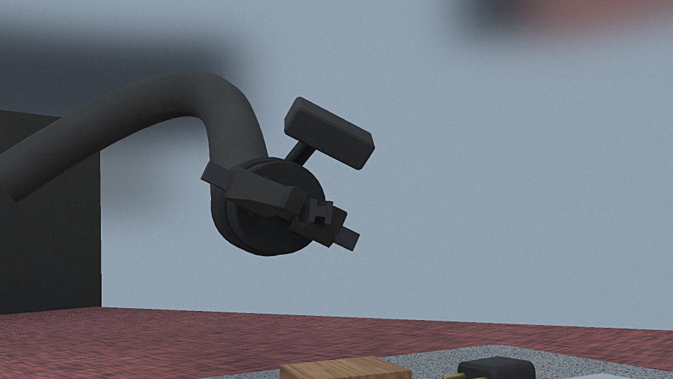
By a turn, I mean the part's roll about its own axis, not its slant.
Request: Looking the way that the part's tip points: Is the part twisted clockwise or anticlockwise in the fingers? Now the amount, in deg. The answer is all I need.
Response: 18° clockwise

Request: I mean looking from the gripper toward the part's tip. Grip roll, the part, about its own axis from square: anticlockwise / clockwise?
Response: clockwise

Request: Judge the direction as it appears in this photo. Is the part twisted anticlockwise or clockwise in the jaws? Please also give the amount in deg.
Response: 18° anticlockwise
